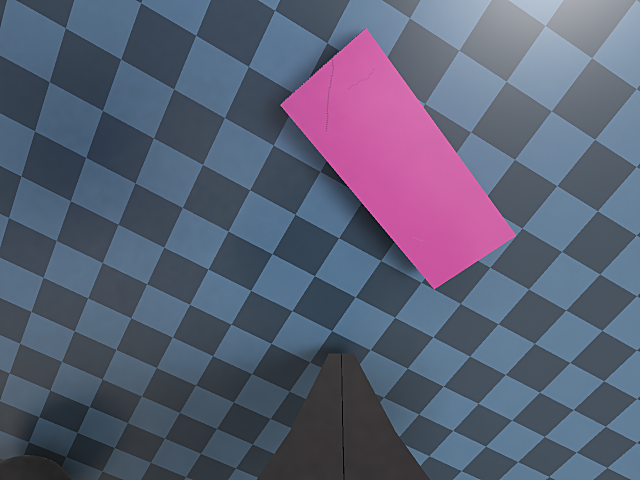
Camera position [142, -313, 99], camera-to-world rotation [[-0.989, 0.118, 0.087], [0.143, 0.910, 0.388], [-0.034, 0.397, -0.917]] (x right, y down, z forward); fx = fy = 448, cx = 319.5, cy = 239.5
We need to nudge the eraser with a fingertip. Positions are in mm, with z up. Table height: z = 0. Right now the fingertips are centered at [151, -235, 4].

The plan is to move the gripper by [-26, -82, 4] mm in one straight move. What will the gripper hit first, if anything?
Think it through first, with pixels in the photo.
Path of the gripper's tip: [341, 370] to [427, 8]
Height above the table: 4 mm to 8 mm
After 35 mm, a finger hits the eraser at [391, 236].
Answer: The eraser
